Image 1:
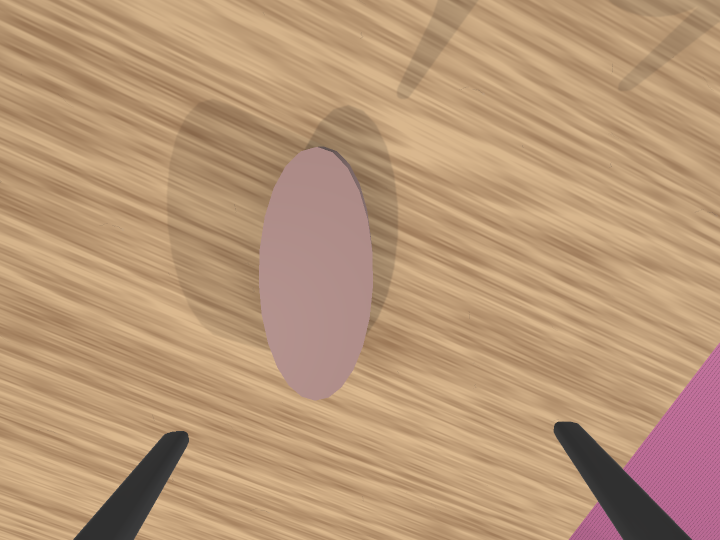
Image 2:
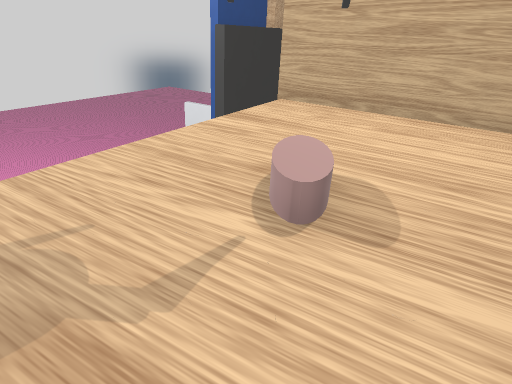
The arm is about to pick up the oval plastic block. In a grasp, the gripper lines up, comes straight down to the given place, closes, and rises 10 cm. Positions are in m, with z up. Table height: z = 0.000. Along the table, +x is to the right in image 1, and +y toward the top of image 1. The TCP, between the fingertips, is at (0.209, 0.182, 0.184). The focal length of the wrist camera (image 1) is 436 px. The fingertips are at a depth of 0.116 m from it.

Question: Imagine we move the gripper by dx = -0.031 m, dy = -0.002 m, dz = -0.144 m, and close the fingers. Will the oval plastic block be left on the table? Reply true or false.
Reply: false
